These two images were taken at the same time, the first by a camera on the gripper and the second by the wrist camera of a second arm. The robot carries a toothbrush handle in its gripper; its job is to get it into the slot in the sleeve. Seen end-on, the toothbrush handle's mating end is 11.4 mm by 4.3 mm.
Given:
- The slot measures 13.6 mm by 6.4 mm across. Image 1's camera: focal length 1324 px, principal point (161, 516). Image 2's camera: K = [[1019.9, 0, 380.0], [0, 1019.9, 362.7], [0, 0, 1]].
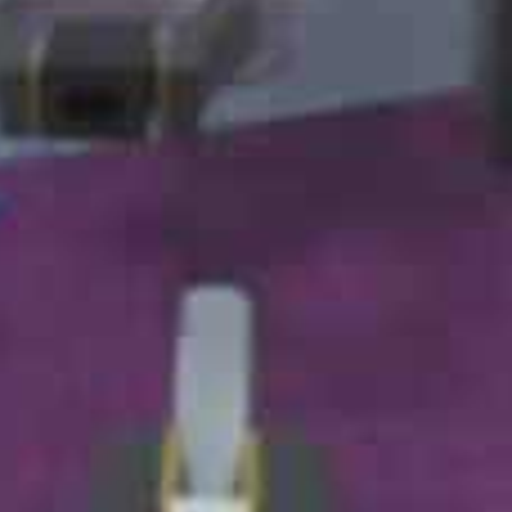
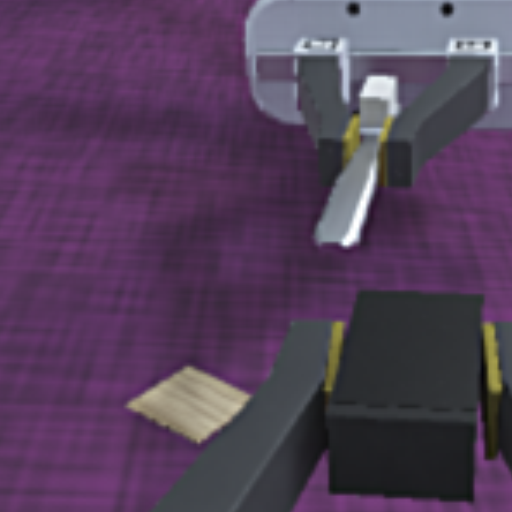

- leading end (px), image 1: (217, 294)
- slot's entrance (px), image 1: (92, 104)
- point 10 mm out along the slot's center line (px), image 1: (88, 119)
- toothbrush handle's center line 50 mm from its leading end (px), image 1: (211, 443)
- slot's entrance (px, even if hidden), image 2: (420, 328)
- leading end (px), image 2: (332, 247)
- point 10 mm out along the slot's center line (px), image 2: (424, 301)
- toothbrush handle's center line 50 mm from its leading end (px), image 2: (361, 170)
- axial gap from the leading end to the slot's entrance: 60.5 mm
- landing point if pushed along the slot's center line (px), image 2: (286, 385)
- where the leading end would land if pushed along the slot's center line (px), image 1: (217, 173)
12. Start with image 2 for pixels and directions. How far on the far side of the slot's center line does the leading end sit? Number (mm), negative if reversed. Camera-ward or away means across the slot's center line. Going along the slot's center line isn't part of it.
+20.0
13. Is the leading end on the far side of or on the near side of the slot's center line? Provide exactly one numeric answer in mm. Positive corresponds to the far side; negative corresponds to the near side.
+20.0
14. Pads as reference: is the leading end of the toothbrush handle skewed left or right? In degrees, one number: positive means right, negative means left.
0
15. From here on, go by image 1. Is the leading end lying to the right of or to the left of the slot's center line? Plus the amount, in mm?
right, 27.6 mm
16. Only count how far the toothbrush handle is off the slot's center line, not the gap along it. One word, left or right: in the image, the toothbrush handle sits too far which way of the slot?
right
